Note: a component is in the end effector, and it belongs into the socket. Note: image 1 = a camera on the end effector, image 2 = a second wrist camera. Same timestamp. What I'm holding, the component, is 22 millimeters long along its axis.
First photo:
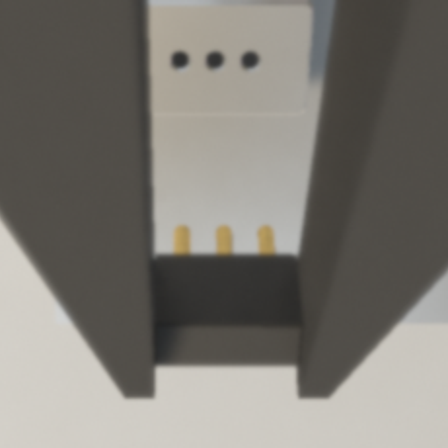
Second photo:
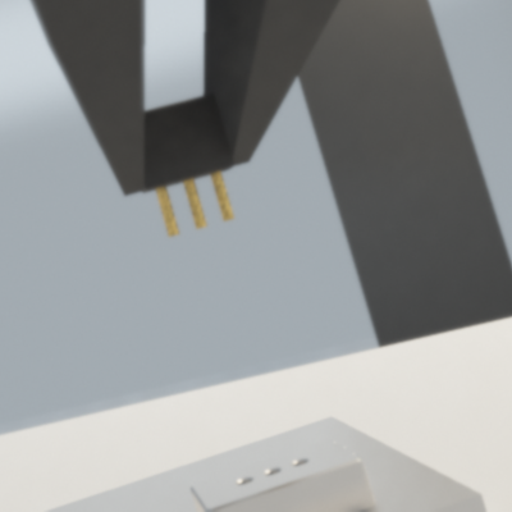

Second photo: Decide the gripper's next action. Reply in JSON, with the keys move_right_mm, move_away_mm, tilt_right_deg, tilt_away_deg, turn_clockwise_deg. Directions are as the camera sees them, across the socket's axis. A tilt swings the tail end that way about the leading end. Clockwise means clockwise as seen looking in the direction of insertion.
{"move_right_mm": 0.1, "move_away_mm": 0.0, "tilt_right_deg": 0, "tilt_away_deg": 0, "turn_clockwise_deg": 0}
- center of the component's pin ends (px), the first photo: (223, 231)
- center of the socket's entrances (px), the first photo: (215, 61)
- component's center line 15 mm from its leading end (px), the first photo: (226, 307)
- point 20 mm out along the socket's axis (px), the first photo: (218, 132)
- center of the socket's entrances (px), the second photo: (272, 471)
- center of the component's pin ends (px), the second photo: (201, 227)
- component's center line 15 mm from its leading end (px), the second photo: (178, 145)
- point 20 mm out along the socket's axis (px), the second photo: (239, 357)
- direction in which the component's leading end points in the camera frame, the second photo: [0.27, 0.96, -0.08]
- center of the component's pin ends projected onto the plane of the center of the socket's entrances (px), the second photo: (271, 471)
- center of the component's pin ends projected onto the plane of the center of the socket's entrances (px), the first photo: (216, 61)
